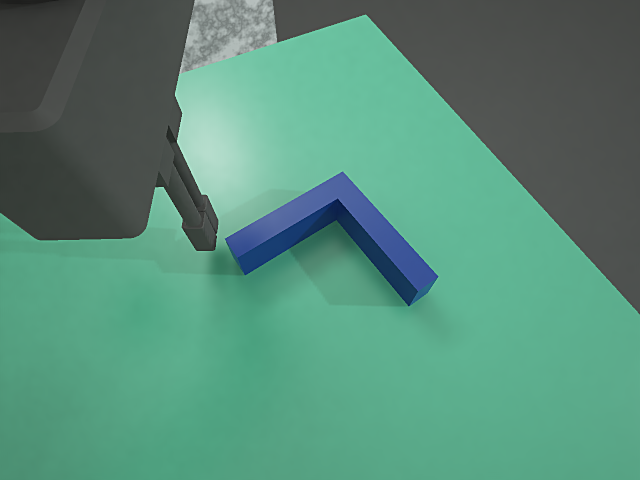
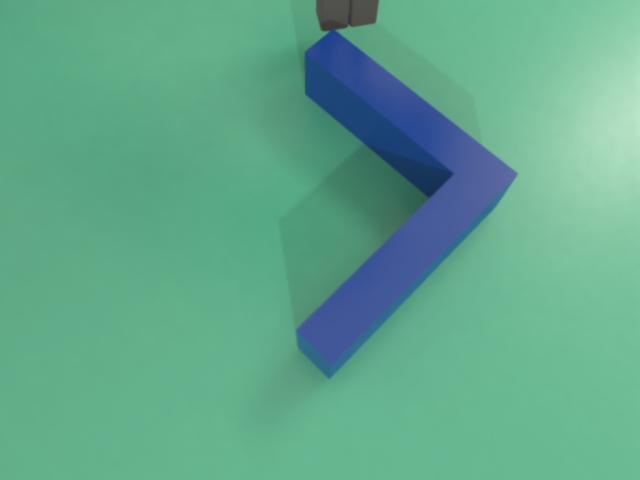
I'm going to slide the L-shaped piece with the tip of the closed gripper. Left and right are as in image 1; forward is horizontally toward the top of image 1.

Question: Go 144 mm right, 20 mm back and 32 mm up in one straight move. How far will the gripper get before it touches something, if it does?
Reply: About 9 mm
